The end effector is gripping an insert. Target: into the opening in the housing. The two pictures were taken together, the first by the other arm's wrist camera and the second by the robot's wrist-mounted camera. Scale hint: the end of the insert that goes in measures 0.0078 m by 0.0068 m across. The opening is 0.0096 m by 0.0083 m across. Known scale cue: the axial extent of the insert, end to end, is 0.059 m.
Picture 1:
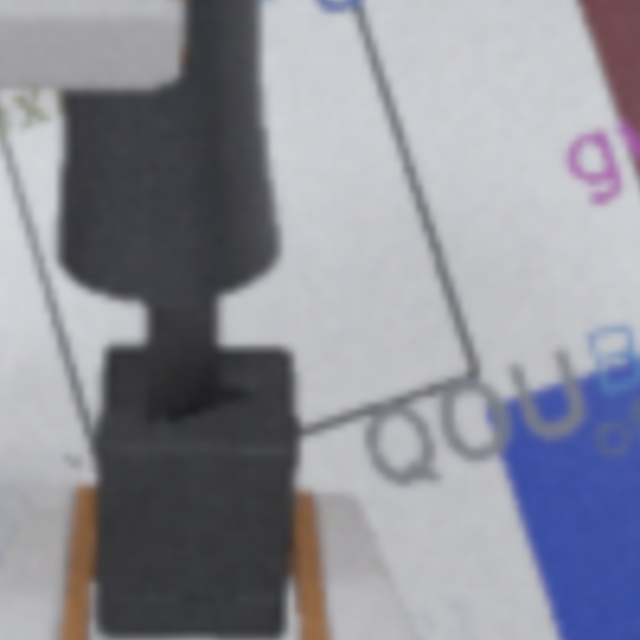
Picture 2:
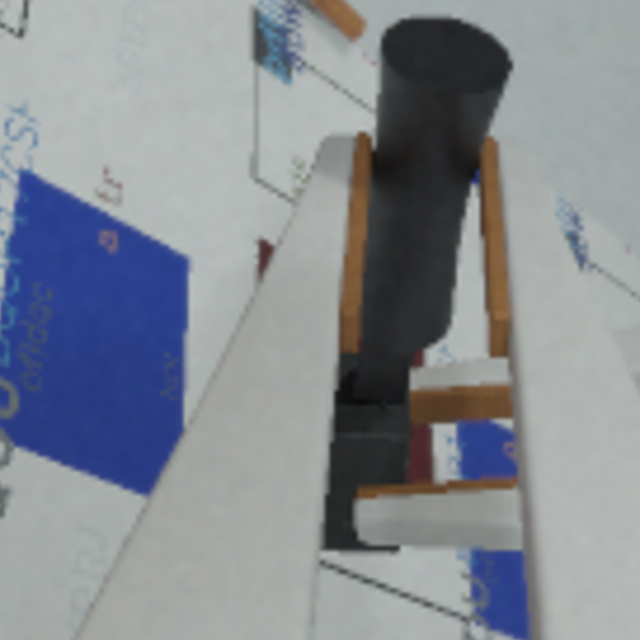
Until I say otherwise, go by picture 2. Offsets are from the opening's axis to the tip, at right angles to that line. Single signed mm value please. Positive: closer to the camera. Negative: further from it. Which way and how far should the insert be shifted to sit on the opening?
-2.2
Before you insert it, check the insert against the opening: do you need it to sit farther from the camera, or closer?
Farther
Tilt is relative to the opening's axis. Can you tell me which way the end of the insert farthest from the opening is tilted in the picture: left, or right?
Right
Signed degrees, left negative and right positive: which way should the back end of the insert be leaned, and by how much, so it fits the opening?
-5°
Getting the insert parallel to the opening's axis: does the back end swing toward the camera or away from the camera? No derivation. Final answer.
Away
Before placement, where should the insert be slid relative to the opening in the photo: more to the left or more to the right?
It should be slid more to the left.
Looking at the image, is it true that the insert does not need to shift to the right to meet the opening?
Yes
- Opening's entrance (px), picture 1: (198, 393)
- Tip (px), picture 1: (173, 395)
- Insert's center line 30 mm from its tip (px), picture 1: (162, 115)
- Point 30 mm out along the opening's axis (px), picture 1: (208, 103)
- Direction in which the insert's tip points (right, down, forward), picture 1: [0.05, 0.72, 0.69]
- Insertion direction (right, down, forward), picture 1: [-0.01, 0.78, 0.63]
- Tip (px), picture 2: (376, 392)
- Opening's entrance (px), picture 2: (352, 391)
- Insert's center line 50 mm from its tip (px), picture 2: (434, 110)
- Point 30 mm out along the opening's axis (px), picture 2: (362, 226)
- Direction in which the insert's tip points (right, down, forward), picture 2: [-0.14, 0.83, 0.54]
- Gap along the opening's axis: 2.2 mm
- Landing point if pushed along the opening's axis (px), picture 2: (375, 403)
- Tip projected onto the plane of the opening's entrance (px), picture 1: (173, 414)
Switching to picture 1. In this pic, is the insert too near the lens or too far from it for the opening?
Too near
